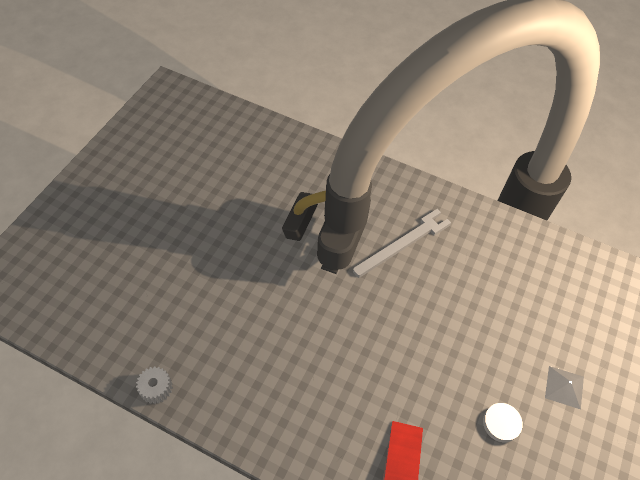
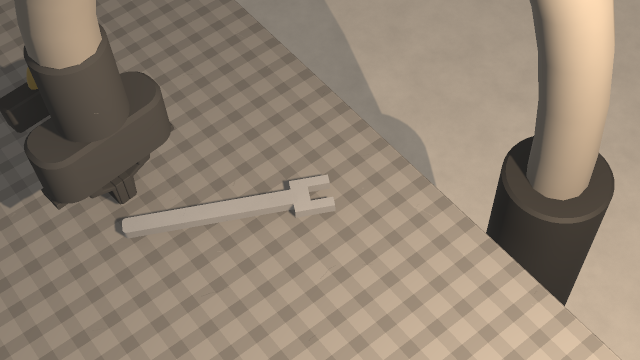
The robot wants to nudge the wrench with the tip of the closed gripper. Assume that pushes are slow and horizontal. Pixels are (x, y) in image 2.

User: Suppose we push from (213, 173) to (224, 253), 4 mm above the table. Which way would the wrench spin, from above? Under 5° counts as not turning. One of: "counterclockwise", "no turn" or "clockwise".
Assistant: counterclockwise
